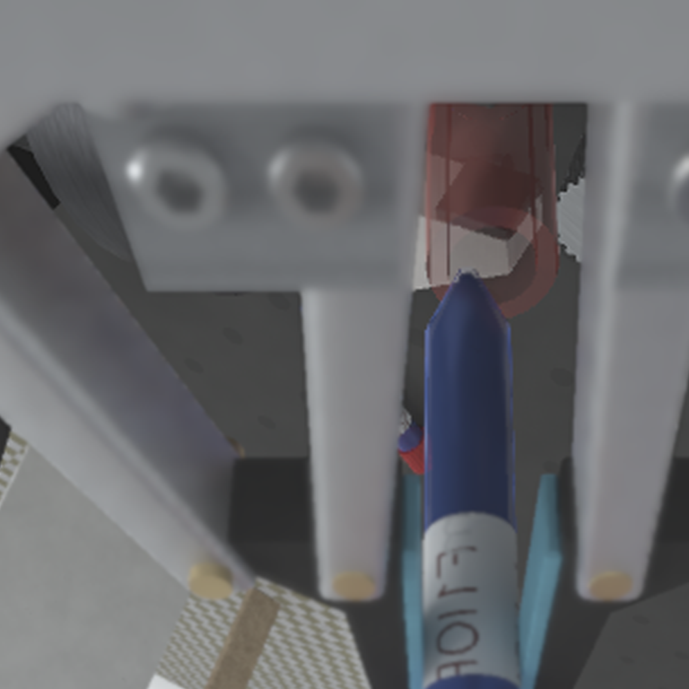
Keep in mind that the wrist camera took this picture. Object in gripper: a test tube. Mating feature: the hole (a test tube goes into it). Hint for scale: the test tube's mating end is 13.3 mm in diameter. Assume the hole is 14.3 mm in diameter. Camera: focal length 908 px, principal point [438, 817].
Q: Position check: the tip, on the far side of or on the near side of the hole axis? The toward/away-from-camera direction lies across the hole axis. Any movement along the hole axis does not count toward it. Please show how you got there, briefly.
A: Tip at [467, 275], hole at [492, 267]
Gap along the axis ≈ 0.1 mm
Pushed straight in, it lands at [467, 274]
Its miss has a component of 6.2 px to the far side
Scale that way ≈ 5.36 px/mm
Offset = 6.2 / 5.36 = 1.2 mm
Answer: Far side
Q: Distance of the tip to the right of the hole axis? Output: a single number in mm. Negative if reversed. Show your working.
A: Tip at [467, 275], hole at [492, 267]
Gap along the axis ≈ 0.1 mm
Pushed straight in, it lands at [467, 274]
Its miss has a component of 25.0 px left
Scale that way ≈ 6.32 px/mm
Offset = 25.0 / 6.32 = 4.0 mm
Answer: -4.0
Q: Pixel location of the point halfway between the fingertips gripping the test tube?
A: [470, 669]
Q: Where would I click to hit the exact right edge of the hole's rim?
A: [537, 265]
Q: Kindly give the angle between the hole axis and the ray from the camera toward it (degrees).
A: 43°
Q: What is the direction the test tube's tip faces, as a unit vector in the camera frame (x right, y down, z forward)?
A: [0.00, -0.96, 0.27]
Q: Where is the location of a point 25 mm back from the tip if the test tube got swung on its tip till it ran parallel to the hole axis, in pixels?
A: [468, 407]
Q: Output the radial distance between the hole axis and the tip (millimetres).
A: 4.1 mm
